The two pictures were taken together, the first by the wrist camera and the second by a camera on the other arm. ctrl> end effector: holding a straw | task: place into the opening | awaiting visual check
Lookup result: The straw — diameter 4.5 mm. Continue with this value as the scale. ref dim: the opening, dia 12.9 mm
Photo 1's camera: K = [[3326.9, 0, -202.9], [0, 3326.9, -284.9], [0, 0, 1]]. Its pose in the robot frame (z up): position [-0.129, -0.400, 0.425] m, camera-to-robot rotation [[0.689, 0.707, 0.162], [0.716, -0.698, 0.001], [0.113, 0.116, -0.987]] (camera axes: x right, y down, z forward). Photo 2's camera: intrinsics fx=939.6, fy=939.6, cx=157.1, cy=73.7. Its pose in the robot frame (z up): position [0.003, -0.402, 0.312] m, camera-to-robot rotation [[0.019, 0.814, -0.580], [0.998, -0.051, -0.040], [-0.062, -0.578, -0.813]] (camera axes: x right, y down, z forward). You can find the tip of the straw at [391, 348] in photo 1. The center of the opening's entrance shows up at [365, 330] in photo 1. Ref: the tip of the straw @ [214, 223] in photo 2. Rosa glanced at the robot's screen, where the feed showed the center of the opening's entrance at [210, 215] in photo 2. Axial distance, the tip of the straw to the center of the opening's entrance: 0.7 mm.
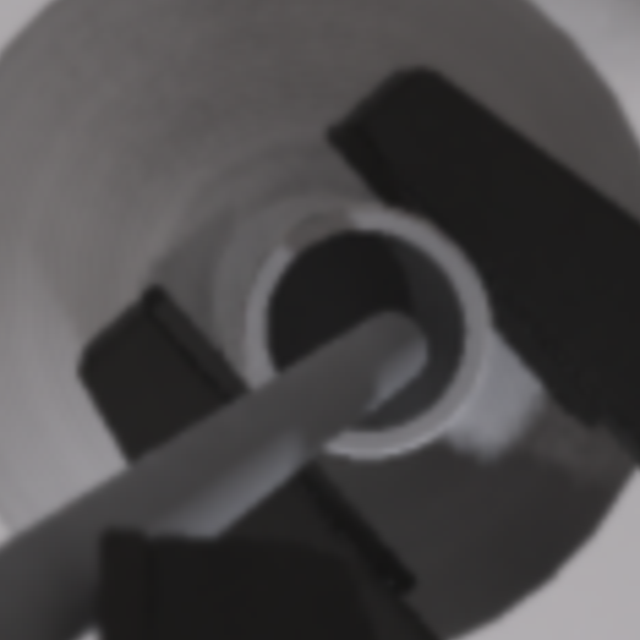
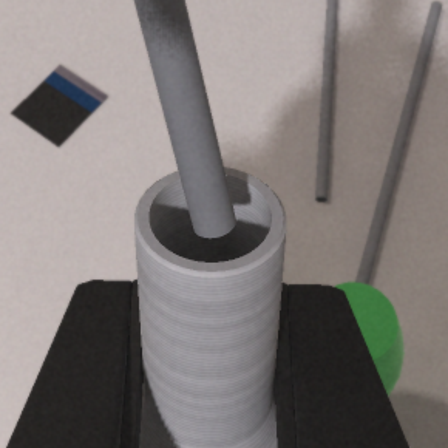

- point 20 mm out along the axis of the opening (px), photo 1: [400, 350]
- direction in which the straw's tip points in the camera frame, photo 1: [0.30, 0.09, 0.95]
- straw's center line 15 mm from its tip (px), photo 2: [184, 101]
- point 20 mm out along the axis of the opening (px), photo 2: [211, 62]
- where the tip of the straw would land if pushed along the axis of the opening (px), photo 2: [214, 228]
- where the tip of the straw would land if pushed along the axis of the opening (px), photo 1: [390, 347]

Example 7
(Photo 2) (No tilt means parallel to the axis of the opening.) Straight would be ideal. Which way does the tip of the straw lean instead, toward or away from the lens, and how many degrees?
Toward the lens, 8°

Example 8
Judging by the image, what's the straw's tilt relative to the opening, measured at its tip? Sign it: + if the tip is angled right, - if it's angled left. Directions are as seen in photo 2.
12°

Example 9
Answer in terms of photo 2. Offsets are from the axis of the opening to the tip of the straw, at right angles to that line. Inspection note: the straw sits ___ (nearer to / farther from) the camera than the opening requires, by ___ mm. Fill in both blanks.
Nearer to, 1.8 mm

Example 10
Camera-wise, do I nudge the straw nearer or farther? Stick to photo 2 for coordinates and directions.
farther

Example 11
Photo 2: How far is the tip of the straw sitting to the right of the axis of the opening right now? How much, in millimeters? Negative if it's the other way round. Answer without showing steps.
0.5
